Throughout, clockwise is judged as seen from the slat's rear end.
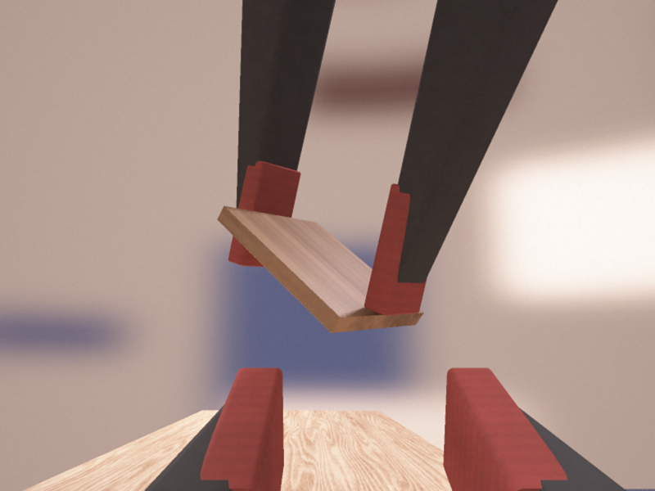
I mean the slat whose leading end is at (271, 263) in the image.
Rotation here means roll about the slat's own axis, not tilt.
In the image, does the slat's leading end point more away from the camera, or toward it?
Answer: Toward
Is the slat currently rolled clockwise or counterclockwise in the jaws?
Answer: Counterclockwise
